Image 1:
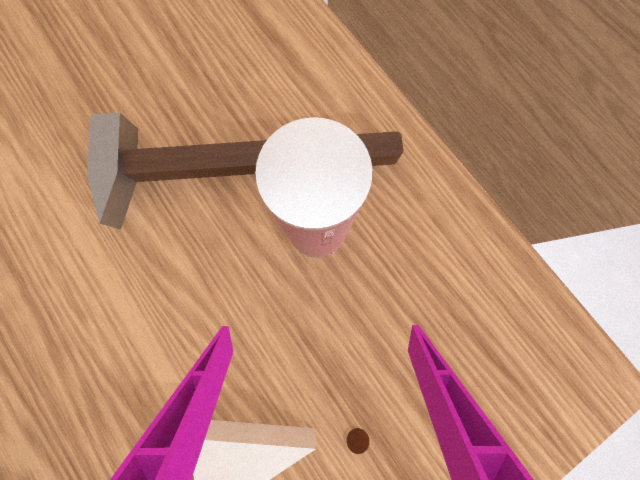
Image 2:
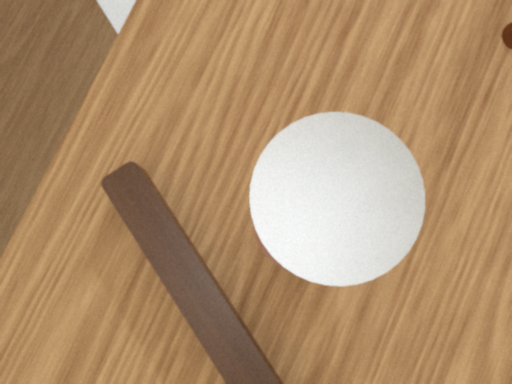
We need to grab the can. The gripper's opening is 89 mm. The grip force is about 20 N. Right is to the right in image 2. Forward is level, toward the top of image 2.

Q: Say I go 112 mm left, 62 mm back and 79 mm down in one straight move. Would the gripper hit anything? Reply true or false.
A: true
